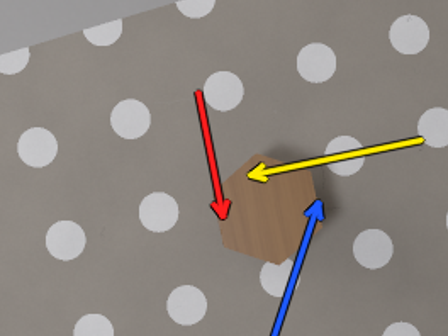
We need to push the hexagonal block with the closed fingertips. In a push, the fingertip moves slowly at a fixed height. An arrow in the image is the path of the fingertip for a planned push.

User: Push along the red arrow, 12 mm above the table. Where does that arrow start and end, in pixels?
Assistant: From [198, 92] to [223, 216]

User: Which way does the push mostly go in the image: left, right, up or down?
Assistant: down

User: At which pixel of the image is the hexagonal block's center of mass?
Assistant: [263, 209]

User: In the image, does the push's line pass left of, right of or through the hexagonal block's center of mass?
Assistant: Left of it

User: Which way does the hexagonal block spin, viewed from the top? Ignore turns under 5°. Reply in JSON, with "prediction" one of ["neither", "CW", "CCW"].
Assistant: {"prediction": "CCW"}
